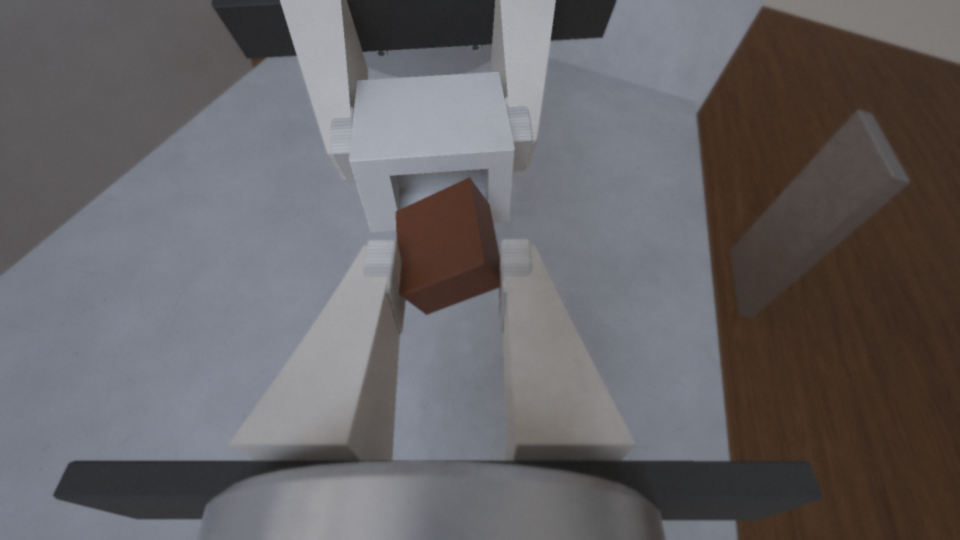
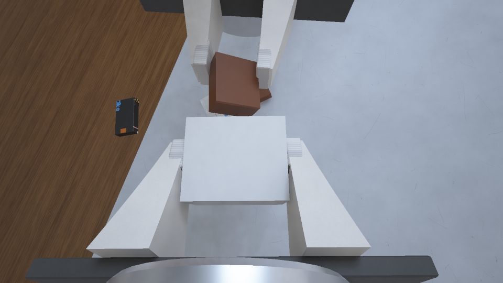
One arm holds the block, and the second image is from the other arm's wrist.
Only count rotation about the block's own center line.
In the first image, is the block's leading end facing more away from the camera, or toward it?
Away
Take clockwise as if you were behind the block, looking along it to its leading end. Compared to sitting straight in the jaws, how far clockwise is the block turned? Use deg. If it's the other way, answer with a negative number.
-26
